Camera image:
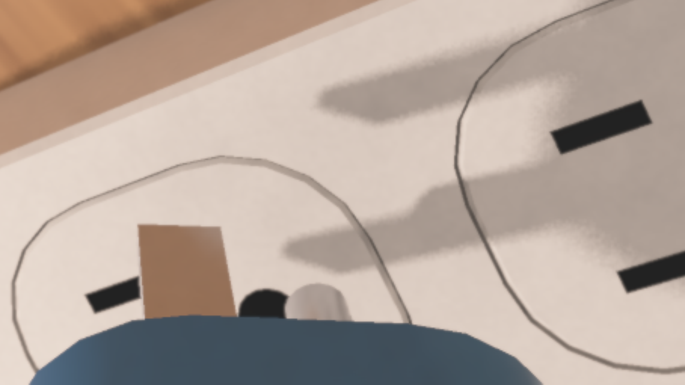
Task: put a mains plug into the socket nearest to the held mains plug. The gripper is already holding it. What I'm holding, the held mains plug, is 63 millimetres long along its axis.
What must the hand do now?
Swing the mains plug's back end 13.3° to the left and 4.6° toward the viewer, pivoting on its tip. Turn it 30.1° anticlockwise, as seen from its back end. Shift the mains plug 1.9 mm to the left and 9.4 mm away from the viewer. Then push it straight in.
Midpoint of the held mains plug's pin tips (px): x=239, y=301
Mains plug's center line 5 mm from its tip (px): x=246, y=342
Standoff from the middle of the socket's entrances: 9.0 mm
